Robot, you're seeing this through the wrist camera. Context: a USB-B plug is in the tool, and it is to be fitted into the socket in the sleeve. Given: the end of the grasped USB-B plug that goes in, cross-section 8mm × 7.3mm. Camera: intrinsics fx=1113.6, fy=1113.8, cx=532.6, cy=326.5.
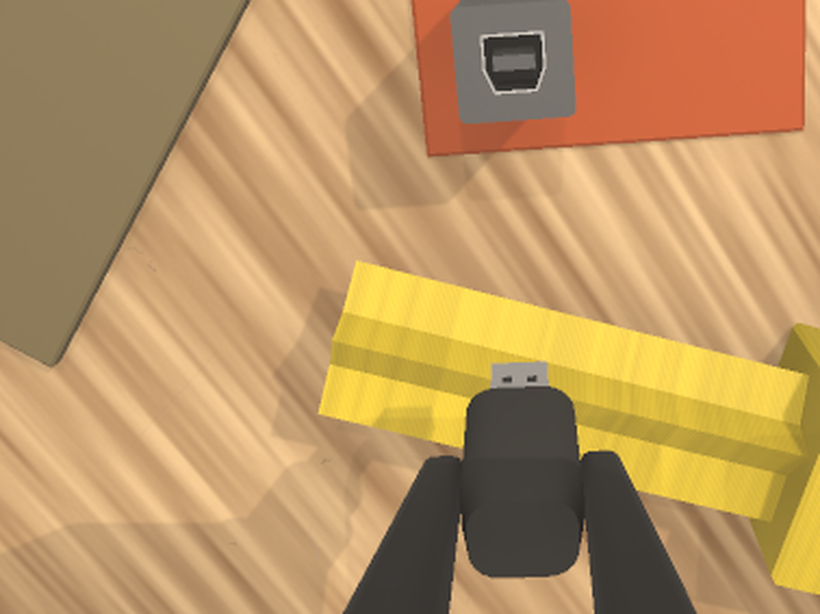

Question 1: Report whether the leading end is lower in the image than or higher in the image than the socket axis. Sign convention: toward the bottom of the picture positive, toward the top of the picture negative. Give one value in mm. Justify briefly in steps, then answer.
Leading end at (520, 384), socket at (514, 63)
Gap along the axis ≈ 21.4 mm
Pushed straight in, it lands at (520, 333)
Its miss has a component of 269.8 px toward the bottom of the picture
Scale that way ≈ 6.23 px/mm
Offset = 269.8 / 6.23 = 43.3 mm
Answer: 43.3

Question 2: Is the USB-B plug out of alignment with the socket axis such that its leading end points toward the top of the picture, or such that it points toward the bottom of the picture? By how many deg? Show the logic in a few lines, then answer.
Leading end at (520, 384)
30 mm back along its center line: (522, 496)
If it were straight, that would be at (520, 481)
The difference has a component of 16.0 px toward the bottom of the picture
At about 7.4 px/mm, that's 16.0 / 7.4 = 2.2 mm
Its back end leans asin(2.2 / 30) = 4° that way, so its leading end points toward the top of the picture
Answer: 4° up

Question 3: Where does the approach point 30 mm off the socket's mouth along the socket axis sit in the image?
(512, 91)

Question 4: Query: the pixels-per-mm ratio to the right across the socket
6.7

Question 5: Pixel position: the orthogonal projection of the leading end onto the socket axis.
(513, 82)
